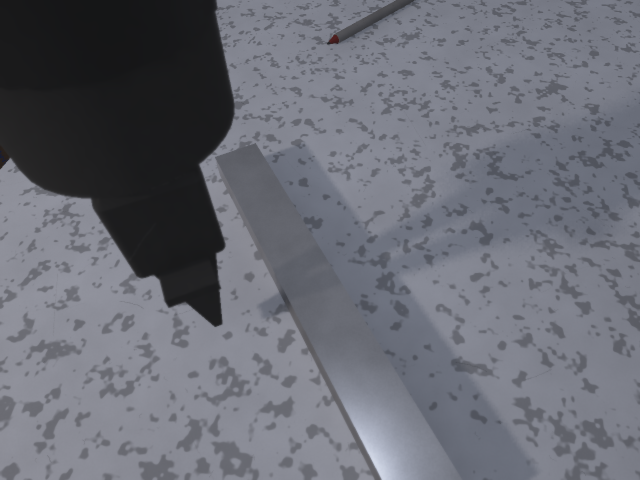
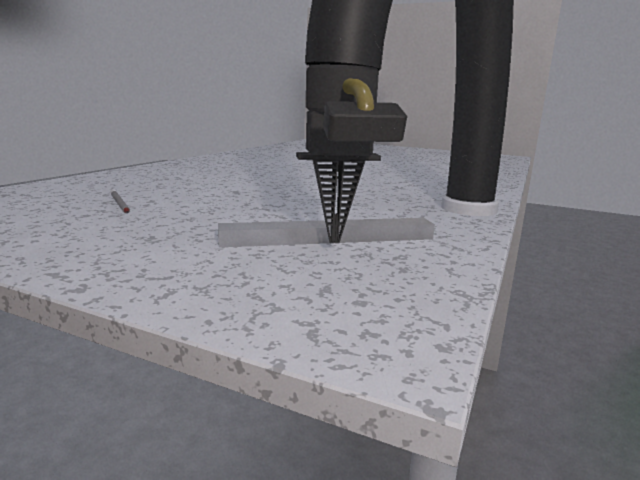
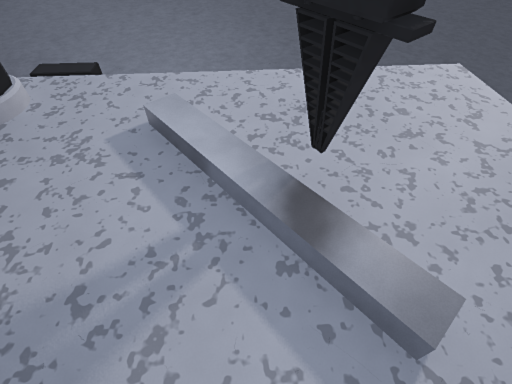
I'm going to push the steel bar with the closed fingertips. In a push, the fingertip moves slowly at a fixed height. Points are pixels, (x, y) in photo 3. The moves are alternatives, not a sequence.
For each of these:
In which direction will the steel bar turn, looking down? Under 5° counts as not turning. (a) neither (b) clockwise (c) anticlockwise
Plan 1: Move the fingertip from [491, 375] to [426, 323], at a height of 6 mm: a
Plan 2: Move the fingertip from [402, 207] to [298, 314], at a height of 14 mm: b
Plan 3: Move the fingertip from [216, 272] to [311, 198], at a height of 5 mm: c
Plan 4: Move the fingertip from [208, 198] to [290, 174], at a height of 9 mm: a
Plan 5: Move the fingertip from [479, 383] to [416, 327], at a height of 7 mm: a
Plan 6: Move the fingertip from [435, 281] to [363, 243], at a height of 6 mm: a
